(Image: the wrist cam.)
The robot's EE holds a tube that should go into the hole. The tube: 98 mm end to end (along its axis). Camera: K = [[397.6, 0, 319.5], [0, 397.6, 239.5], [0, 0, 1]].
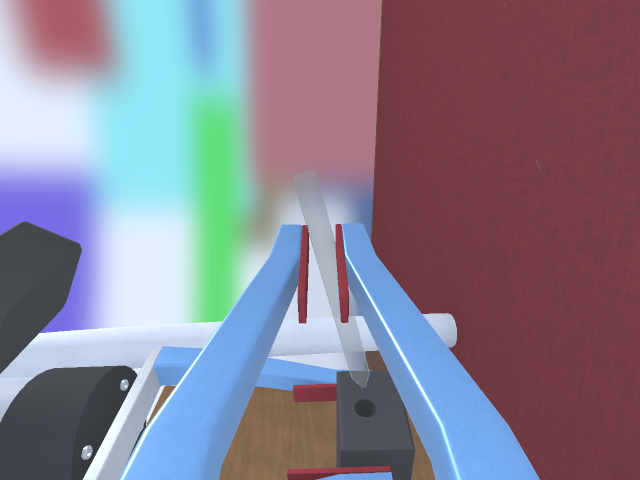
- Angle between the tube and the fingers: 93°
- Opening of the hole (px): (365, 407)
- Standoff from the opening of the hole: 3.5 mm
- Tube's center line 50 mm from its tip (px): (337, 293)
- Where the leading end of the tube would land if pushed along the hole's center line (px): (363, 391)
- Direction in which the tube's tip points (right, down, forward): [0.25, 0.87, 0.44]
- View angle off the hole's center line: 40°

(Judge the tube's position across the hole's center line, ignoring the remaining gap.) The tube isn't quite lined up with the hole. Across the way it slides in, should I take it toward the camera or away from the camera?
toward

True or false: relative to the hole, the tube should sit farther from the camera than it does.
False

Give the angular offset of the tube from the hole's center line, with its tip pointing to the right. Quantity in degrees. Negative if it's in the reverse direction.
+13

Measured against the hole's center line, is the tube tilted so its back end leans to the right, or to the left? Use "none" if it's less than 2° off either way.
Left
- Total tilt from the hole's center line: 13°
